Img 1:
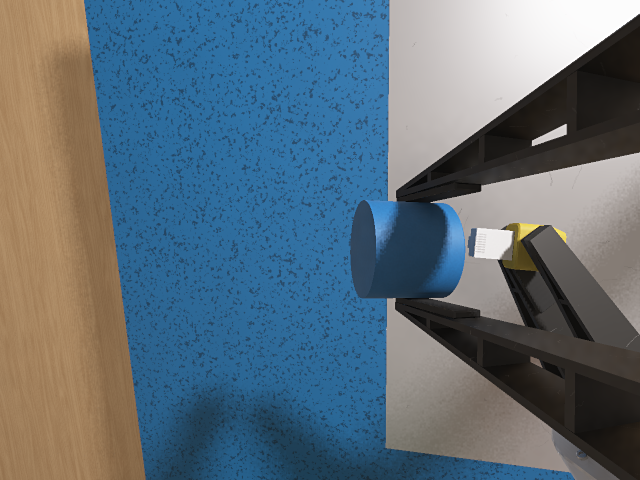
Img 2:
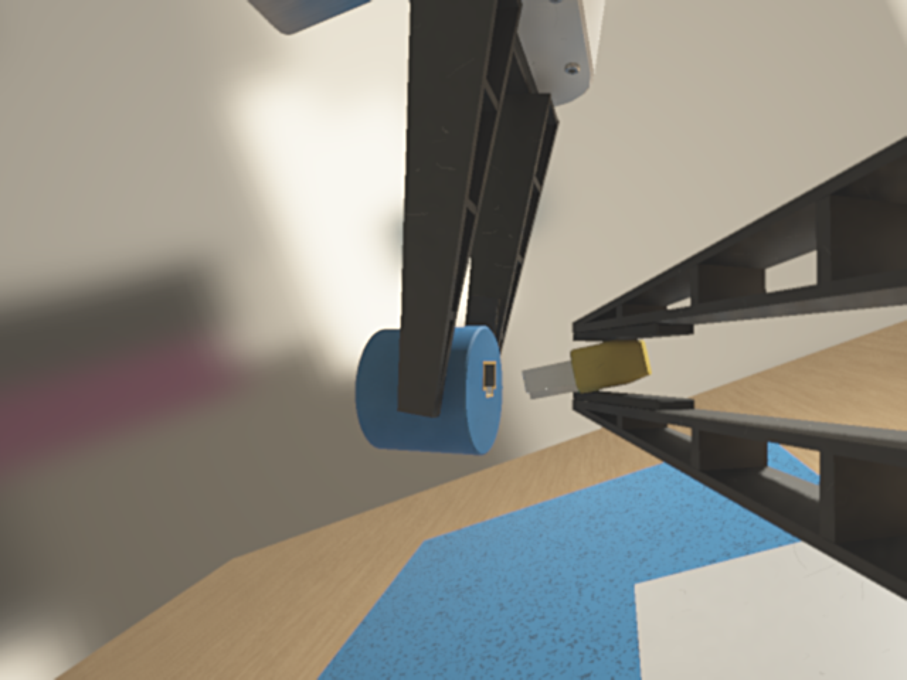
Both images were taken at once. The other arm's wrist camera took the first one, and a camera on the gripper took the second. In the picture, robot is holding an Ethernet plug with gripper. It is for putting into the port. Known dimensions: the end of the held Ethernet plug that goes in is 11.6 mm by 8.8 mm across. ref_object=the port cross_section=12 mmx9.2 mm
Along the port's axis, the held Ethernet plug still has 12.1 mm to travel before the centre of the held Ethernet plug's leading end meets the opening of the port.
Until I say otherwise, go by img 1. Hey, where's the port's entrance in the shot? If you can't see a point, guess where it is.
(446, 243)
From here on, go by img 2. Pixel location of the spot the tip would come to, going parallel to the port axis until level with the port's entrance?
(489, 380)
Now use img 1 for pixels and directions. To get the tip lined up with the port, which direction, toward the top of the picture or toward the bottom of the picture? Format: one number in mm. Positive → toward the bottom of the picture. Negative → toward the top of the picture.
0.5
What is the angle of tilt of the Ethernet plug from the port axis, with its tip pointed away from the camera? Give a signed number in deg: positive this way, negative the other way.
12
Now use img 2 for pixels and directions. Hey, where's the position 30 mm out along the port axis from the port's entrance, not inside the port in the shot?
(590, 376)
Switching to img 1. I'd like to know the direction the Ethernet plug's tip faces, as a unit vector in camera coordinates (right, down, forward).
[-1.00, -0.09, 0.04]
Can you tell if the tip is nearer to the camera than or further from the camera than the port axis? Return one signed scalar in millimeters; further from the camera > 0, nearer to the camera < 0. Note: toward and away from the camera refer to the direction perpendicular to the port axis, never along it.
1.6
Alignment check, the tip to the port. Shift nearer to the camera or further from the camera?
Nearer
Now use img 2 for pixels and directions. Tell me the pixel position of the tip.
(529, 381)
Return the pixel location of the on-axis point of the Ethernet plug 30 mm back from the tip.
(632, 360)
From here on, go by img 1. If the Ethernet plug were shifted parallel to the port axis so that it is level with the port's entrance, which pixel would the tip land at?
(444, 241)
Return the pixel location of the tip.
(472, 242)
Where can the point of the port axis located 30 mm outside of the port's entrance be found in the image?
(514, 244)
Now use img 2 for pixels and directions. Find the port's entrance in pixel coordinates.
(489, 375)
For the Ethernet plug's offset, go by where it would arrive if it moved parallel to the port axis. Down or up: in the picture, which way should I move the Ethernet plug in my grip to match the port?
up
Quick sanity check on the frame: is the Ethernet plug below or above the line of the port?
Below
